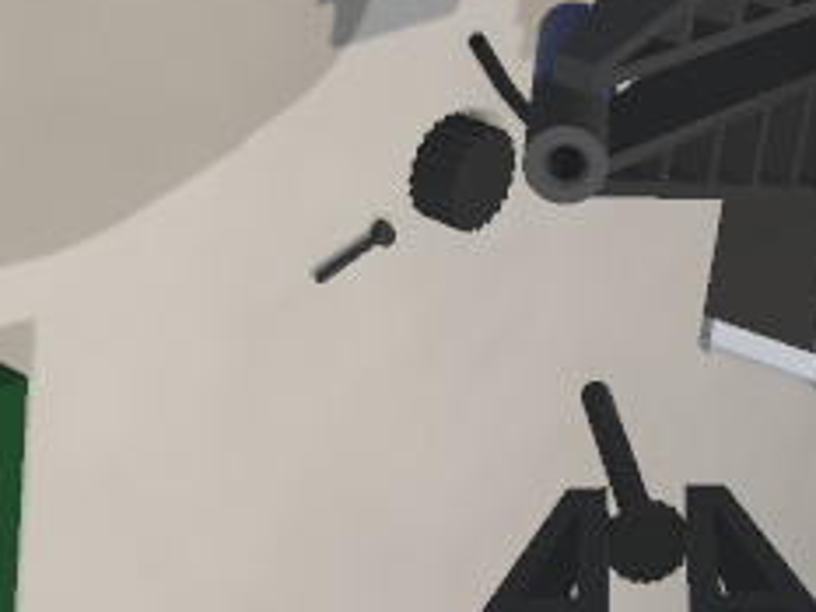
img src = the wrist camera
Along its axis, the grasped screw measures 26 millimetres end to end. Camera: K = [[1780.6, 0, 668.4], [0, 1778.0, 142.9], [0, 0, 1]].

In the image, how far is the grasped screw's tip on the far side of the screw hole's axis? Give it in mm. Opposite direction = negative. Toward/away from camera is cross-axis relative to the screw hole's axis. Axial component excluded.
11.5
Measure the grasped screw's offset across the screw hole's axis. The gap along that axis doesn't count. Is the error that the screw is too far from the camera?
Yes
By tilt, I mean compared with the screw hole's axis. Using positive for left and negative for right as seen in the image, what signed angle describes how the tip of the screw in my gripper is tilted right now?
10.6°
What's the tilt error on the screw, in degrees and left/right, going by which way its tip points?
10.6° left
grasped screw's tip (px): (595, 392)
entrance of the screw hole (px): (564, 165)
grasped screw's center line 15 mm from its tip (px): (624, 476)
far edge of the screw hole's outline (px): (564, 183)
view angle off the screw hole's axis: 23.6 degrees
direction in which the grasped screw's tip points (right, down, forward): [-0.21, -0.37, 0.90]
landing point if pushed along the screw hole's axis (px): (597, 261)
